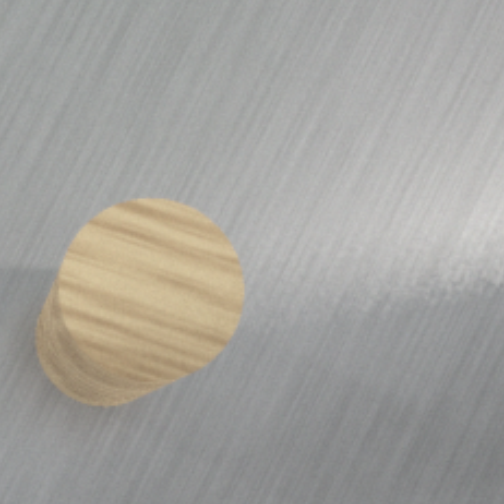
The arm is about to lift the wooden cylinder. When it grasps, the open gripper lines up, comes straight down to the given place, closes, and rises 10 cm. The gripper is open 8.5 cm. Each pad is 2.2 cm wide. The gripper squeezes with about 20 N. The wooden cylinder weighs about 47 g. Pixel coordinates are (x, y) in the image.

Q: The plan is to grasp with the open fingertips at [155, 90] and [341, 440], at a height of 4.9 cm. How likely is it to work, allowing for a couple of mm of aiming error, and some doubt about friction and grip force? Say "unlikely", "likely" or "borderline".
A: unlikely
